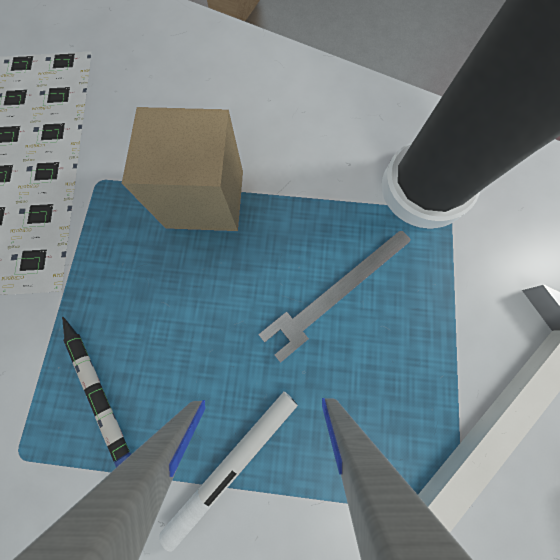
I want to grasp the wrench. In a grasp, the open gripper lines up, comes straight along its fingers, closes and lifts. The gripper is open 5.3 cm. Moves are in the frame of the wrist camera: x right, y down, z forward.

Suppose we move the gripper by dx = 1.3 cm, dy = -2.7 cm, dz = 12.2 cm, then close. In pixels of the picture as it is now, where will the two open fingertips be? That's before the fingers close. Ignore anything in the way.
(255, 313) and (316, 312)

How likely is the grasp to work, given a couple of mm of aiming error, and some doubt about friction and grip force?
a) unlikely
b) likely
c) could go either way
a

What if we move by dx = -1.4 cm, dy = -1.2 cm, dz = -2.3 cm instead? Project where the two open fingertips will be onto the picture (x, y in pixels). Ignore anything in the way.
(151, 399) and (292, 396)

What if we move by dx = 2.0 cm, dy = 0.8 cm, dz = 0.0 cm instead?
(249, 422) and (365, 420)

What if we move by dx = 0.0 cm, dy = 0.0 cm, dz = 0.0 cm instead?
(205, 403) and (321, 401)

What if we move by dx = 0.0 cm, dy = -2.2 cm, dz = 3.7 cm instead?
(221, 339) and (312, 337)
